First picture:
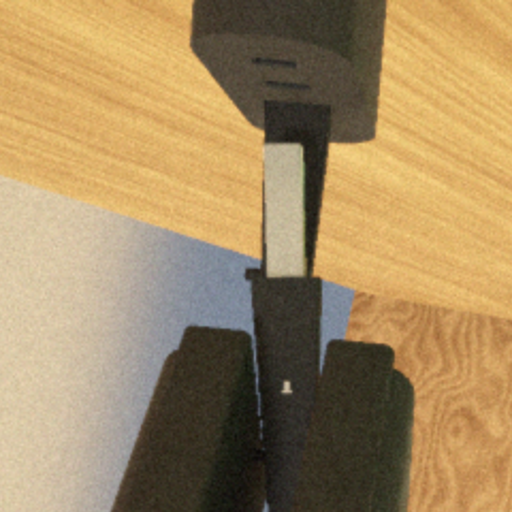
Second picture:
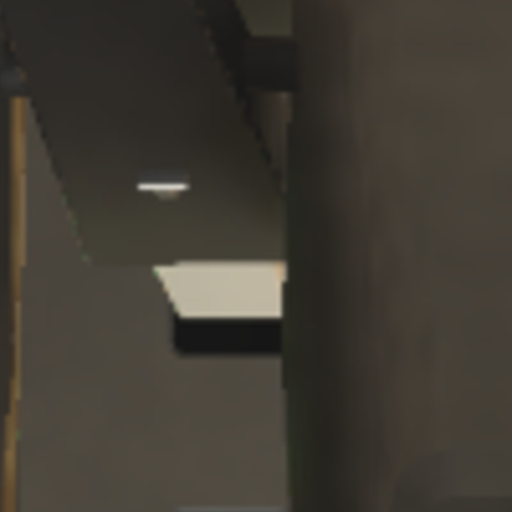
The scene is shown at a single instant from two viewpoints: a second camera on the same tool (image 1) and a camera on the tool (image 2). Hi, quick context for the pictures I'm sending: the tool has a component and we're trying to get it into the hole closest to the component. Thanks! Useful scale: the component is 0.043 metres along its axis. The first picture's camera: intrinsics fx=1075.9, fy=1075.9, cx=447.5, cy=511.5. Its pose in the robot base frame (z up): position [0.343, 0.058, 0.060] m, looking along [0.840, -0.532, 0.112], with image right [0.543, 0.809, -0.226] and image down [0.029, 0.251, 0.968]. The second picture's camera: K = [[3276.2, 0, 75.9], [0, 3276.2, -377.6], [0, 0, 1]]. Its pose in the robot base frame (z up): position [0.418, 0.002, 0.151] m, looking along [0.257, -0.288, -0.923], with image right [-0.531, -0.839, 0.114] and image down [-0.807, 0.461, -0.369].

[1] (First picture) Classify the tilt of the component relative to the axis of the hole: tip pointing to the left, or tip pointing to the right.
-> Left

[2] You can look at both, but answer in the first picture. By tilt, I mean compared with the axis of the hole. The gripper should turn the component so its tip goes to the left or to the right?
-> So the tip goes to the right.

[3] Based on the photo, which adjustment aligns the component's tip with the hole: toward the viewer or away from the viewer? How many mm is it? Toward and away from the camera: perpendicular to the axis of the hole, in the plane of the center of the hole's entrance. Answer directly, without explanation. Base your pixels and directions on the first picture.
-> 0 mm

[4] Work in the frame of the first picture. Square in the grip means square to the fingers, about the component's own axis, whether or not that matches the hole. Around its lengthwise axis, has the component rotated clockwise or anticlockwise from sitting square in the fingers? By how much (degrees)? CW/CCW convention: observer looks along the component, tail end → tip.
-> 0 degrees

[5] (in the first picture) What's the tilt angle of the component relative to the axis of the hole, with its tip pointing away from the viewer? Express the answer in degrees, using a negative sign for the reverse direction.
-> 1

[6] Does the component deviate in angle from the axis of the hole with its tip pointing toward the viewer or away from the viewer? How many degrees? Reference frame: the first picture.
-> Away, 1 degree
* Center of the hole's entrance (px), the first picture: (288, 86)
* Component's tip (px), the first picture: (283, 146)
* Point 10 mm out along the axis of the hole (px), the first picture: (280, 186)
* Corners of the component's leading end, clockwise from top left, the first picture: (263, 144), (300, 143), (303, 147), (266, 148)
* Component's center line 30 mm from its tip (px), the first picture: (290, 440)
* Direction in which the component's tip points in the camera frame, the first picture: [-0.01, -0.99, -0.11]
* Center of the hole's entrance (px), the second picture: (229, 321)
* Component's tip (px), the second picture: (235, 291)
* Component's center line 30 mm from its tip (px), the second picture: (145, 80)
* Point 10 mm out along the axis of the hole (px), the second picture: (236, 268)
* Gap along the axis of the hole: 6 mm
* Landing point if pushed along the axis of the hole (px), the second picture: (230, 321)
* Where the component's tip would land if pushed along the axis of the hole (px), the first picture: (288, 86)
